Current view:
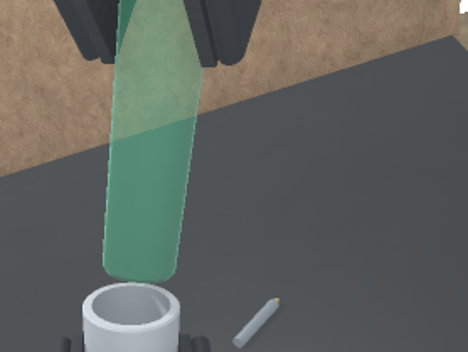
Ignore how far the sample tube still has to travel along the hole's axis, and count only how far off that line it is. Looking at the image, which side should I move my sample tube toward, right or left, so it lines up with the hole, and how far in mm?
Left, 1.4 mm

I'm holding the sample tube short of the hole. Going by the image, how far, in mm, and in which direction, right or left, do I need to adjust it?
1.4 mm, left

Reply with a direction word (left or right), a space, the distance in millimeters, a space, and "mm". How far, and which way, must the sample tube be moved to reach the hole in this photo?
left 1.4 mm

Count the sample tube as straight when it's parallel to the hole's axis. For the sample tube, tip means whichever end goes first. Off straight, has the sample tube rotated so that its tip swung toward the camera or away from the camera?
Toward the camera

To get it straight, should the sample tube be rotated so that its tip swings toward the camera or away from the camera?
Away from the camera

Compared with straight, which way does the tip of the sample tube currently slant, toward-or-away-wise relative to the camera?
Toward the camera

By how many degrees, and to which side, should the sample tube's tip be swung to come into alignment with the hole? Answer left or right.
5 degrees, right

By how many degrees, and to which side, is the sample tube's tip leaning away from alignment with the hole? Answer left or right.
5 degrees, left

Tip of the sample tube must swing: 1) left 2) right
2

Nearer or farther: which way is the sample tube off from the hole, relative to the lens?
Farther

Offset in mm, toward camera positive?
-6.3 mm

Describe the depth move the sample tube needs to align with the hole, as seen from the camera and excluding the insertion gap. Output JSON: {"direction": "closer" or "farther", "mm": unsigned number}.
{"direction": "closer", "mm": 6.3}
